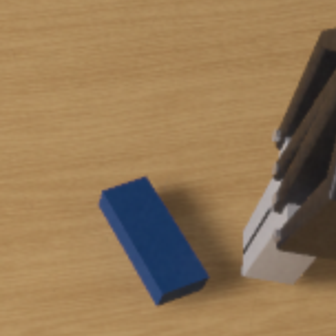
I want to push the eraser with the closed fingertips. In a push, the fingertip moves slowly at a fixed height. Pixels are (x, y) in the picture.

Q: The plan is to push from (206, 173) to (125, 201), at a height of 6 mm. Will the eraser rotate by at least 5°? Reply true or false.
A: true
